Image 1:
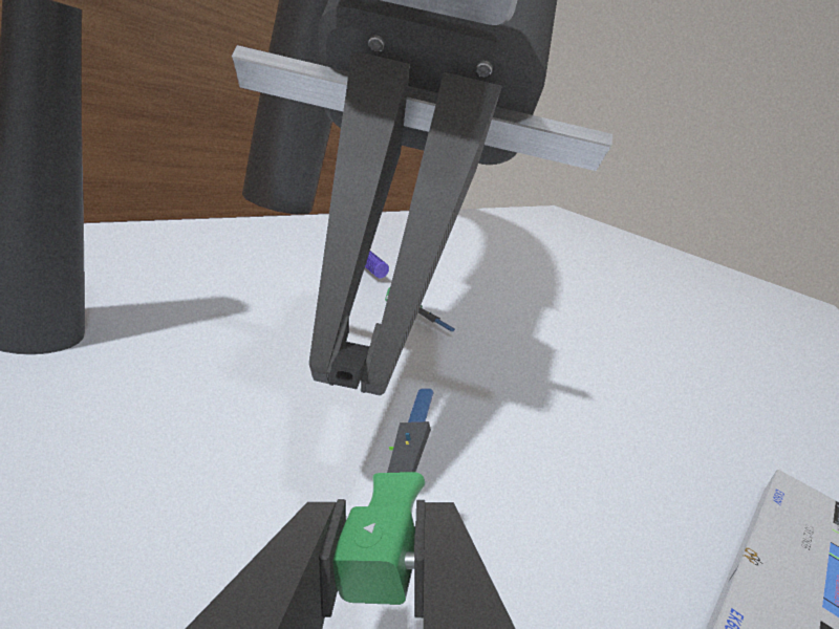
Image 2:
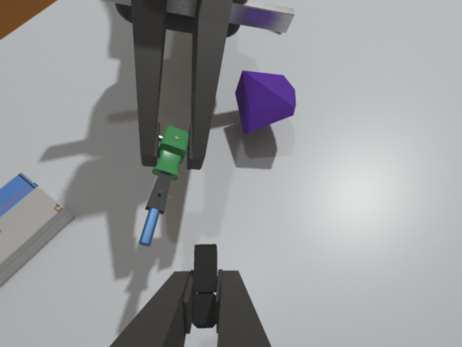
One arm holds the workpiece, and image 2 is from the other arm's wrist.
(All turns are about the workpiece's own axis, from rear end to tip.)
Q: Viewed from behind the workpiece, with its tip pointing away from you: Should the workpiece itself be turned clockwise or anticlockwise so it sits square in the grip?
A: Clockwise
